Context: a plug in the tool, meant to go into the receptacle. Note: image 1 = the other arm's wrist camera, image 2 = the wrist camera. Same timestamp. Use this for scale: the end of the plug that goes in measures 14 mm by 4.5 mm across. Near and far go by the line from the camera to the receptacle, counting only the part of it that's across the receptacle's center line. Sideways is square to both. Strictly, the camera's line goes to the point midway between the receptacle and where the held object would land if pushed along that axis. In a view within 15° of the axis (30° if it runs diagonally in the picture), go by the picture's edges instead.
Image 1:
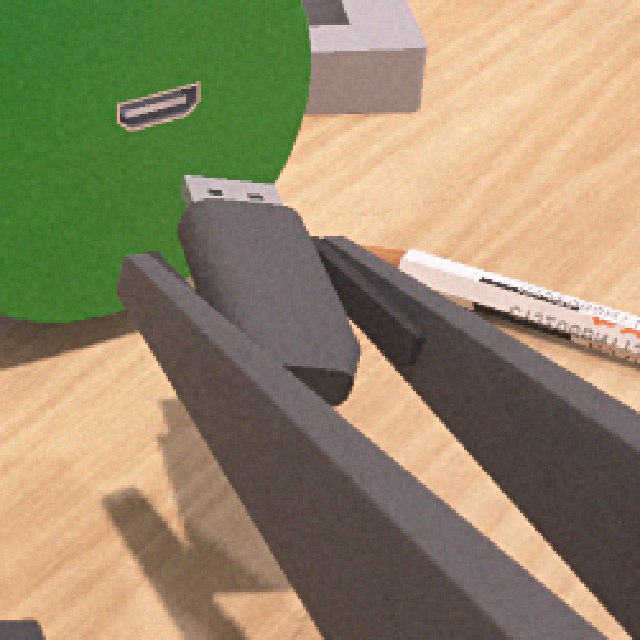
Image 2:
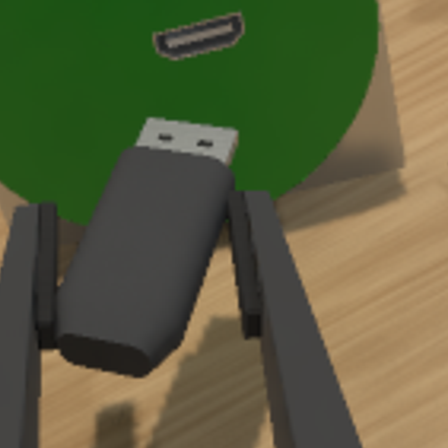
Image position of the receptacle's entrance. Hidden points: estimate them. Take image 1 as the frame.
(158, 108)
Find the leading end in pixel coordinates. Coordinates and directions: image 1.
(225, 191)
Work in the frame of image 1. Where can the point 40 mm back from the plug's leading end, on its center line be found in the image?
(293, 364)
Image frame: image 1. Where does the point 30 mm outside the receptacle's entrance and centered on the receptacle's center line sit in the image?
(263, 185)
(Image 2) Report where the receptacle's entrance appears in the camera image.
(199, 38)
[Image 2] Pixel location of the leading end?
(193, 133)
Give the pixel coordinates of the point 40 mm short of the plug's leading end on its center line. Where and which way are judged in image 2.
(113, 330)
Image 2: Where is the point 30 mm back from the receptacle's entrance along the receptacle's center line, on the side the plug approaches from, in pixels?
(211, 133)
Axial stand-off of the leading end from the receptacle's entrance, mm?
24.8 mm
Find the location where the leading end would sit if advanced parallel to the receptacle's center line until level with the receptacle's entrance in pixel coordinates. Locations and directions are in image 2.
(185, 56)
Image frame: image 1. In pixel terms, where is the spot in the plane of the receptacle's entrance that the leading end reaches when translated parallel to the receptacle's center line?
(142, 126)
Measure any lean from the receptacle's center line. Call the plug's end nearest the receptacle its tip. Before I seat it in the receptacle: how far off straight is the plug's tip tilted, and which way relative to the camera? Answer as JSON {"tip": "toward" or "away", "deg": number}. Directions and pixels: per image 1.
{"tip": "away", "deg": 11}
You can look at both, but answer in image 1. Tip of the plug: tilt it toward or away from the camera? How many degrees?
Toward, 11°
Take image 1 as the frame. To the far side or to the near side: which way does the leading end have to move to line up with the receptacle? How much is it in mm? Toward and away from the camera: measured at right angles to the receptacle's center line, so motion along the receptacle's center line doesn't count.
Far side, 0.3 mm
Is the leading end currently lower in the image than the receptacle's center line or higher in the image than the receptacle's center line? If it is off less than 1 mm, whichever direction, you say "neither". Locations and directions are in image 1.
Lower
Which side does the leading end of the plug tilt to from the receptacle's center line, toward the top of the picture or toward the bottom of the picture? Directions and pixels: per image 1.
Up
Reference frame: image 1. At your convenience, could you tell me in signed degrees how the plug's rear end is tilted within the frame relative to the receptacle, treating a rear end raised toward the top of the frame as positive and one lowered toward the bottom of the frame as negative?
-17°
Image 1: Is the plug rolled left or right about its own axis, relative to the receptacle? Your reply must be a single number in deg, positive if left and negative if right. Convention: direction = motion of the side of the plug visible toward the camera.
-12
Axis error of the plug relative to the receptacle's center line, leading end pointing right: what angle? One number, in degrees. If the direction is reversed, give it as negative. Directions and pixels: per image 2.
19
